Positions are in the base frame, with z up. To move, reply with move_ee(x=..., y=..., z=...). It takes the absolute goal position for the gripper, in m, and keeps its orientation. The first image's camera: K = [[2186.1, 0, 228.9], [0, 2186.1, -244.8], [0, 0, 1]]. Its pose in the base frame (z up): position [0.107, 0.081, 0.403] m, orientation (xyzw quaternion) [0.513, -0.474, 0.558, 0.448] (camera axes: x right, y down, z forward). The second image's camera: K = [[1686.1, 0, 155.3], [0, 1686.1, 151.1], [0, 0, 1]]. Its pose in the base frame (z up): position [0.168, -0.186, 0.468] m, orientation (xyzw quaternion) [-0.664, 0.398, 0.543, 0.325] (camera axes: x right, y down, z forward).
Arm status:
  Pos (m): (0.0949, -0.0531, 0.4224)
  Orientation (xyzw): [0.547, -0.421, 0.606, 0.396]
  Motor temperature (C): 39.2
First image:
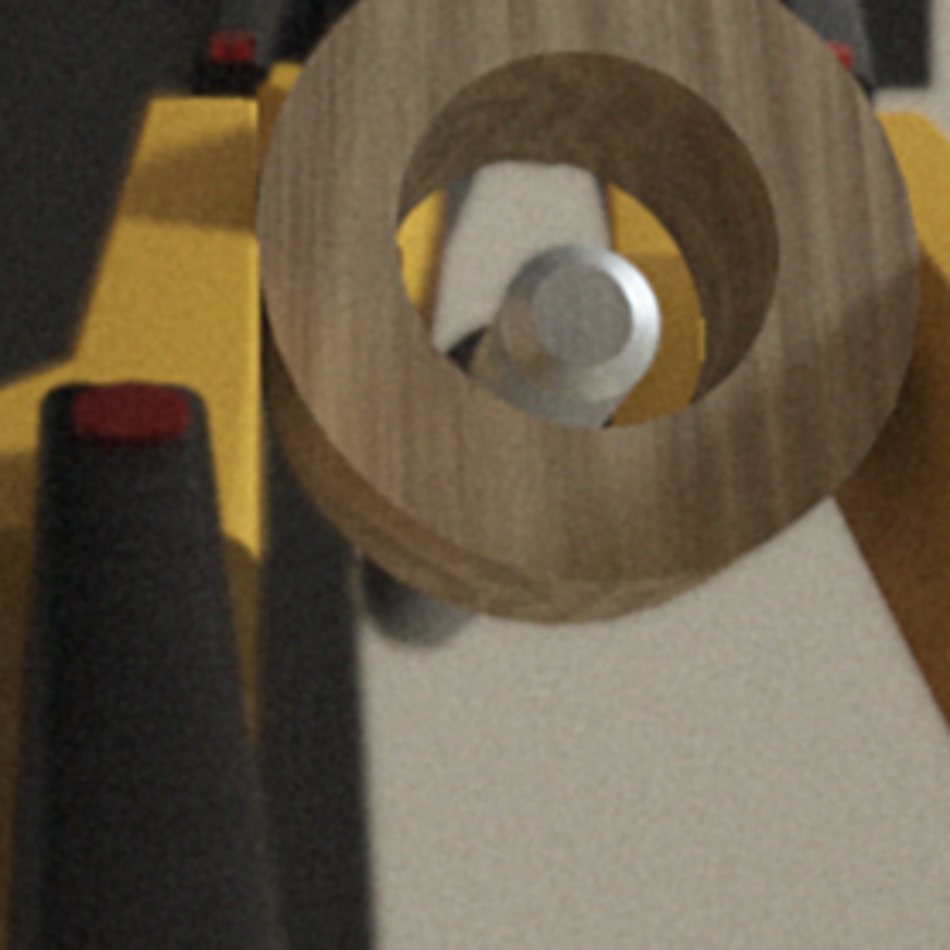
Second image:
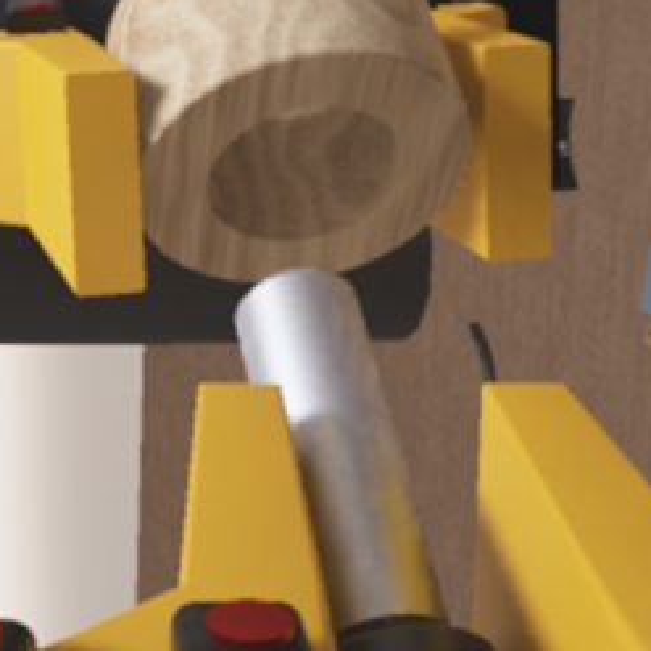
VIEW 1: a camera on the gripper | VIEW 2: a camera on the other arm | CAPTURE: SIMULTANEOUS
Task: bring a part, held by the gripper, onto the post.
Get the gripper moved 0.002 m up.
move_ee(x=0.0949, y=-0.0531, z=0.4244)

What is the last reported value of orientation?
[0.547, -0.421, 0.606, 0.396]

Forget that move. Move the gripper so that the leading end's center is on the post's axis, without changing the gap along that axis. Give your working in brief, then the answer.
Now at (0.0949, -0.0531, 0.4224)
Move by (0.0038, -0.0014, 0.0057)
x: 0.0949 + 0.0038 = 0.0987
y: -0.0531 - 0.0014 = -0.0545
z: 0.4224 + 0.0057 = 0.4281
So: move_ee(x=0.0987, y=-0.0545, z=0.4281)
